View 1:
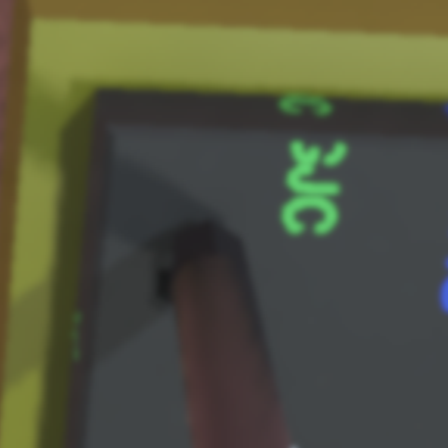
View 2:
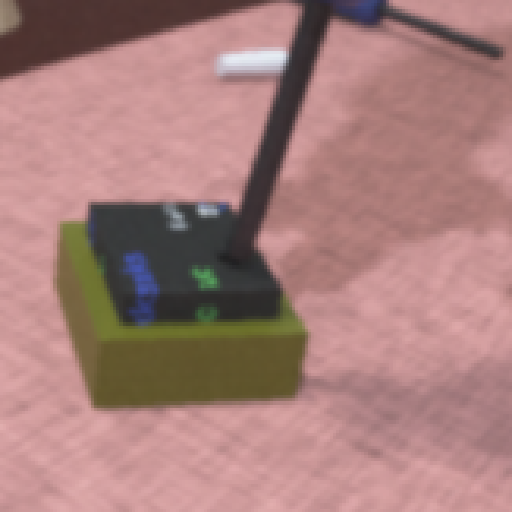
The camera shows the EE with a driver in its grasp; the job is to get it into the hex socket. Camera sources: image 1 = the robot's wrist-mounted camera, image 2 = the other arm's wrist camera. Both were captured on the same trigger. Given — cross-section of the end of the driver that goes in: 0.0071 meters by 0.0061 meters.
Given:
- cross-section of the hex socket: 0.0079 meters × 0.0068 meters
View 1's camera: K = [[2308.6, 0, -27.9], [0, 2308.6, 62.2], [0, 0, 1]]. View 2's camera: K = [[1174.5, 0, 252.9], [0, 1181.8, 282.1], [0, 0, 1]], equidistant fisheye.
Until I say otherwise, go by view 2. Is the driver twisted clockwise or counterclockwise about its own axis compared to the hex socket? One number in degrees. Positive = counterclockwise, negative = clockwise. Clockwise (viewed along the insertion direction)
0
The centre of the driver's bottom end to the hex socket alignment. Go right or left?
Left
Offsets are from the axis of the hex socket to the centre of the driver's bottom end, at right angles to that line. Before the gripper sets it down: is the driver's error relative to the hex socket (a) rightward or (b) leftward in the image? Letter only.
a
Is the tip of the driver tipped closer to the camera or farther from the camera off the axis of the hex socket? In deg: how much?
Farther, 4°
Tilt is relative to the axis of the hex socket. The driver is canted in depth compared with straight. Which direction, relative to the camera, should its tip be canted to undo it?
Toward the camera
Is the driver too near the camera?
Yes
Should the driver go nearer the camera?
No
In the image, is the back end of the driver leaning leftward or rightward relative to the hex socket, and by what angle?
Rightward, 7°
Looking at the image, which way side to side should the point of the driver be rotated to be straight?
Right
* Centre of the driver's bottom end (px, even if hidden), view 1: (206, 253)
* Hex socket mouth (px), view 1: (195, 282)
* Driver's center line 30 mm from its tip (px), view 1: (230, 385)
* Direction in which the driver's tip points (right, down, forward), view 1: [0.04, -0.26, 0.97]
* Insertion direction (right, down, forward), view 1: [-0.05, -0.37, 0.93]
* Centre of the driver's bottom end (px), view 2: (237, 255)
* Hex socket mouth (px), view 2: (231, 257)
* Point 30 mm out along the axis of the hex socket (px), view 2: (249, 150)
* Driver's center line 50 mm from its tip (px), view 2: (295, 79)
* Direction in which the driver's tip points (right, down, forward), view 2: [-0.27, 0.80, 0.53]
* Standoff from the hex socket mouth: 3 mm
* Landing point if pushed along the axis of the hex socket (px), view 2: (235, 266)
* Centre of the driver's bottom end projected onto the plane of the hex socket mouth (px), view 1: (201, 238)
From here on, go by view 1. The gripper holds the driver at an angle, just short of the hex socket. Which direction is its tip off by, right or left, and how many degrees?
Right, 3 degrees
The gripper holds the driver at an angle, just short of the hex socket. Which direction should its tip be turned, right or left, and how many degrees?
Left, 3 degrees
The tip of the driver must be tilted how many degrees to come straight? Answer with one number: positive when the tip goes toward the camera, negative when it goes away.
+8°
